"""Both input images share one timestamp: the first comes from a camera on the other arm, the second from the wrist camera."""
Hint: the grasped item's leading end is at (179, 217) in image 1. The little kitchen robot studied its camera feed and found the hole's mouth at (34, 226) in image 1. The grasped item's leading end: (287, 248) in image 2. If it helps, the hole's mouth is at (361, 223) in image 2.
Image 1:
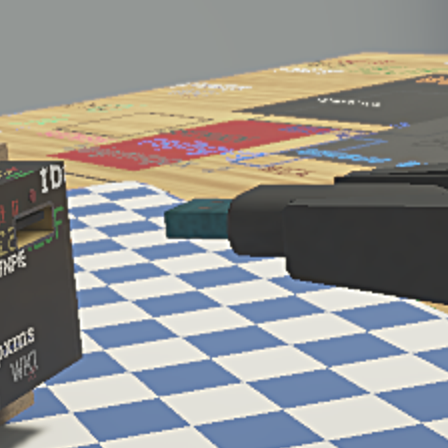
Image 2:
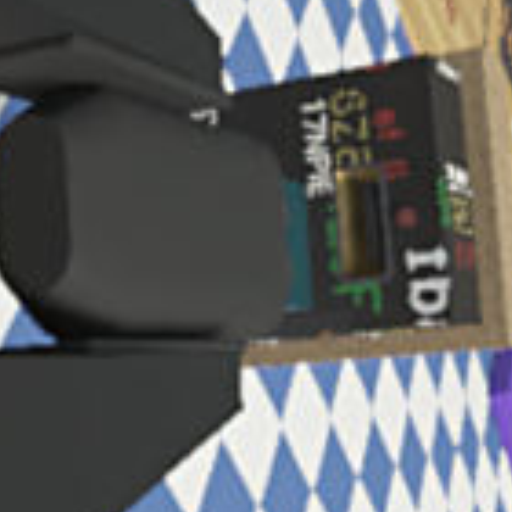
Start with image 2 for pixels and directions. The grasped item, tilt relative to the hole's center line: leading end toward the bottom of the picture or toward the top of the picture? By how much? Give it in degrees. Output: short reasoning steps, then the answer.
Leading end at (287, 248)
30 mm back along its center line: (139, 223)
If it were straight, that would be at (139, 223)
The difference has a component of 0.0 px toward the bottom of the picture
At about 13.13 px/mm, that's 0.0 / 13.13 = 0.0 mm
Its rear end leans asin(0.0 / 30) = 0° that way
Final answer: 0°
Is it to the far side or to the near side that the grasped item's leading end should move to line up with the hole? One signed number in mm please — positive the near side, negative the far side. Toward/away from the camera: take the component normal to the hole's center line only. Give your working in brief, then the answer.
Image 2: leading end at (287, 248), hole at (361, 223)
Image 1: leading end at (179, 217), hole at (34, 226)
Let g be the gap along the axis, d the offset away from image 2's camera, and s the offset downward in image 2
s ≈ 4.0 mm
In image 2 it looks 6.2 mm out along the axis: 0.33 g + 0.94 d - 0.04 s = 6.2
In image 1 it looks 23.9 mm out along the axis: 0.86 g - 0.04 d + 0.51 s = 23.9
Solving: g = 25.3 mm, d = -2.1 mm
Final answer: -2.1
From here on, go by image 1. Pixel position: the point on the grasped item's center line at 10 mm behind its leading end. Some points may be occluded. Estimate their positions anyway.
(236, 219)
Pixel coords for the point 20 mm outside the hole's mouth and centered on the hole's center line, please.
(138, 228)
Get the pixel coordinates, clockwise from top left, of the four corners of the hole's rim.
(14, 220), (50, 204), (53, 231), (17, 248)
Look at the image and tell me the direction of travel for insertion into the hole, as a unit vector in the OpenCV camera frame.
[-0.82, 0.01, 0.57]
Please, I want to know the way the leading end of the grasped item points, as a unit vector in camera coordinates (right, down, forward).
[-0.82, 0.01, 0.57]
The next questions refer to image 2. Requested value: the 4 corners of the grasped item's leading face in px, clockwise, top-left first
(262, 189), (306, 183), (313, 308), (269, 312)
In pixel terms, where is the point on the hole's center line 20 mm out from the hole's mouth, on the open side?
(296, 207)
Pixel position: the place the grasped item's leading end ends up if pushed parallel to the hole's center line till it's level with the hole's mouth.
(372, 262)
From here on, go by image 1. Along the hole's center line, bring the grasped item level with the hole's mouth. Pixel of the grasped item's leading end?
(47, 215)
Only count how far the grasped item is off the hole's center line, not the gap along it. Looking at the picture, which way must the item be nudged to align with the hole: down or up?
Down
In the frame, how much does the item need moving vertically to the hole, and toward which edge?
1.9 mm, toward the bottom edge
